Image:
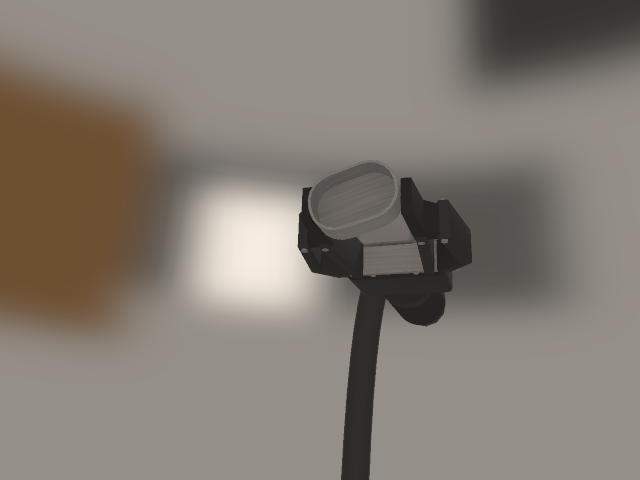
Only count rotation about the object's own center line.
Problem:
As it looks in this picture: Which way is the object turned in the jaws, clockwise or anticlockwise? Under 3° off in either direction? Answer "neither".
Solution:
Anticlockwise

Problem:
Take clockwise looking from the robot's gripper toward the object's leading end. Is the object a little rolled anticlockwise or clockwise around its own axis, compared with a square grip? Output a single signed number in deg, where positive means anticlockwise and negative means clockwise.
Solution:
-16

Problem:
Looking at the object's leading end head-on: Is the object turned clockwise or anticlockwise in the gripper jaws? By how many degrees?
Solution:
16° anticlockwise

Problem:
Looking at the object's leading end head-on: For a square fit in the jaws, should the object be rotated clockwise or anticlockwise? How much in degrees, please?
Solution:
16° clockwise
